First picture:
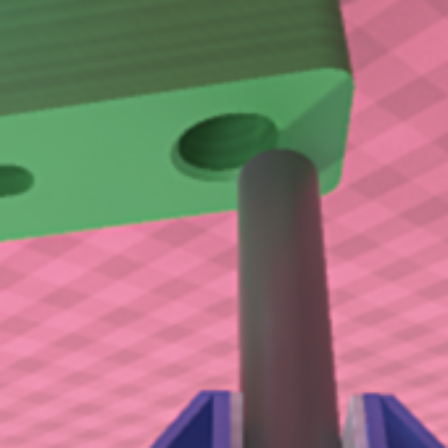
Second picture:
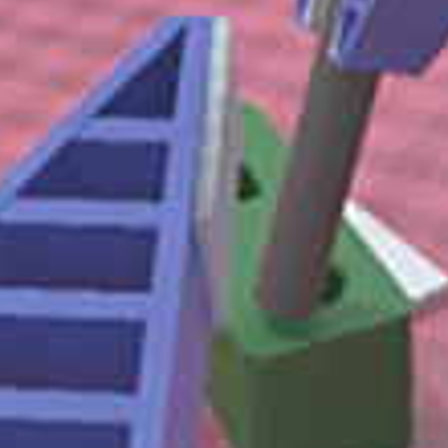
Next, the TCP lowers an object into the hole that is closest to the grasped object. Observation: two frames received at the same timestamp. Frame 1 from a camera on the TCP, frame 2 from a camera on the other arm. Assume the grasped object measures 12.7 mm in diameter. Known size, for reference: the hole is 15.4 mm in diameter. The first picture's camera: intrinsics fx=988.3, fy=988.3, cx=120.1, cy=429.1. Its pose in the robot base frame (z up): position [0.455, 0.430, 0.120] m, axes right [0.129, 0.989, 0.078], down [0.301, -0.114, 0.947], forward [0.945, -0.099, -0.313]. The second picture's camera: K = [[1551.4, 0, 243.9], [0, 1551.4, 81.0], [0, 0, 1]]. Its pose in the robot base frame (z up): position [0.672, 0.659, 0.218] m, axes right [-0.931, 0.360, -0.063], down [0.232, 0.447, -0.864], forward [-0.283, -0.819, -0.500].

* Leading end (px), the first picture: (277, 182)
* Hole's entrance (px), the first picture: (229, 149)
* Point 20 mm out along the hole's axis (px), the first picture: (244, 267)
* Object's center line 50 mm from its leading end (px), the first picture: (289, 435)
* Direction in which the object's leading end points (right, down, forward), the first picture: [0.07, -0.79, 0.61]
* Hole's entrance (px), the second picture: (305, 280)
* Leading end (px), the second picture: (284, 301)
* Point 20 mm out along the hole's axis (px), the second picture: (301, 194)
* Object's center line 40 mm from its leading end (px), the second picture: (337, 103)
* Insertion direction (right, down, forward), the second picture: [0.06, 0.86, 0.50]
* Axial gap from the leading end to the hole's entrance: 2.5 mm
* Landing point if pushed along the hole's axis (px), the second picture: (285, 312)
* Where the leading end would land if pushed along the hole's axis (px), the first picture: (275, 169)
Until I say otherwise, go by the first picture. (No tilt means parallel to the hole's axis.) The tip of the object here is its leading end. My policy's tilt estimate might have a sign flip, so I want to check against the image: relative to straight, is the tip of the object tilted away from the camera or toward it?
The tip is tilted away from the camera.
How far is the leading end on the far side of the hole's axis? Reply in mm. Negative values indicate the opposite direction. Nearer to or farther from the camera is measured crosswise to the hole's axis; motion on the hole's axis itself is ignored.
7.8
